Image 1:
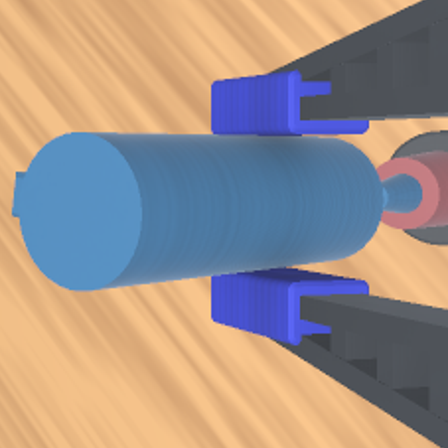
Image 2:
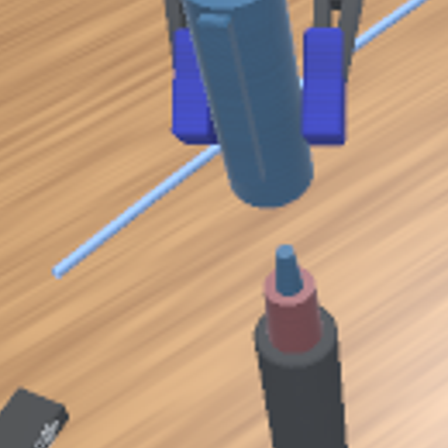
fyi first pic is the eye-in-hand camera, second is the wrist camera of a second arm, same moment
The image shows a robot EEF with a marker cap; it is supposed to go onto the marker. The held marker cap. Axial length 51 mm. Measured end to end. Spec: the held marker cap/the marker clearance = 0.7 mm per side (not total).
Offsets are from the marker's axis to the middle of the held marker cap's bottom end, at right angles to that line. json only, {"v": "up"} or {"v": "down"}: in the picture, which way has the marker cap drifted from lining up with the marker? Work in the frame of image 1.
{"v": "up"}
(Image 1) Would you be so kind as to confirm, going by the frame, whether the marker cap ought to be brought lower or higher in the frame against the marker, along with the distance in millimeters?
Lower, 1 mm
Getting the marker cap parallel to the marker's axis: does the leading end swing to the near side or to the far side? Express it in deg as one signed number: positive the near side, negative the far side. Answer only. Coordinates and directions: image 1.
-6
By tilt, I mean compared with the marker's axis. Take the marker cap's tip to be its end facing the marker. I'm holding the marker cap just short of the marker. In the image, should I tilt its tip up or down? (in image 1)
Up
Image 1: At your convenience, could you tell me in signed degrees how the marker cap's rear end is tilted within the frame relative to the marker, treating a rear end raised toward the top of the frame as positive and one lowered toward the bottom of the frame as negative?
+2°
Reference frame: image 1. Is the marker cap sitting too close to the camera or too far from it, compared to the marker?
Too close
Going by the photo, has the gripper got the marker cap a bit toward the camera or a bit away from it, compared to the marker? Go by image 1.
A bit toward the camera, 1 mm.
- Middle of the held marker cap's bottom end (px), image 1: (325, 198)
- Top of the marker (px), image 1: (375, 197)
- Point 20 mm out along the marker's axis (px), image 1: (320, 205)
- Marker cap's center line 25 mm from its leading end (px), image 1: (220, 204)
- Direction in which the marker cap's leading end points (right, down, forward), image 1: [0.72, 0.00, 0.69]
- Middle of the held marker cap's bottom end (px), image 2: (271, 174)
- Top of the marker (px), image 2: (284, 251)
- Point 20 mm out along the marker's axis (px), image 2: (276, 183)
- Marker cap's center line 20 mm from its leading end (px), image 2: (256, 105)
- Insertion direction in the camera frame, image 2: [0.04, 0.61, 0.79]
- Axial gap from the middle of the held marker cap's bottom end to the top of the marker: 21 mm
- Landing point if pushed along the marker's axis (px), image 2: (280, 246)
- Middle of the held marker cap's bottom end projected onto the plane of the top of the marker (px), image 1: (383, 190)
